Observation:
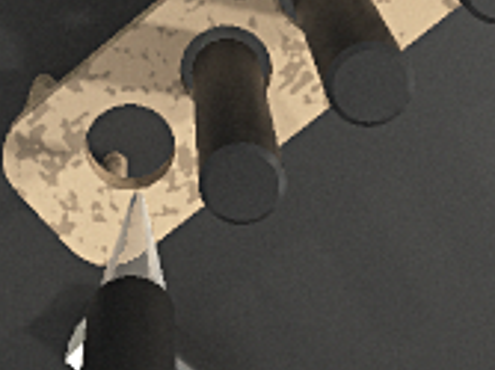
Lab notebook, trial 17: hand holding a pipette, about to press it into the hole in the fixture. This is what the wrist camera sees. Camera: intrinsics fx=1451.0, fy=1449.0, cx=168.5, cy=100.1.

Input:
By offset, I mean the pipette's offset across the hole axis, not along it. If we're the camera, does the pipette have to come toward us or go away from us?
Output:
toward us
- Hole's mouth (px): (130, 147)
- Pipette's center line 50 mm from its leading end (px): (130, 329)
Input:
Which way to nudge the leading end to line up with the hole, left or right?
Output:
Left
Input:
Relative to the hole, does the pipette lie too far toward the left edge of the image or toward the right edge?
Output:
It lies too far toward the right edge.
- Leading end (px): (137, 198)
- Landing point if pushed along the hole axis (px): (139, 160)
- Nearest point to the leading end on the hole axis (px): (127, 183)
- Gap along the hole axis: 18.8 mm
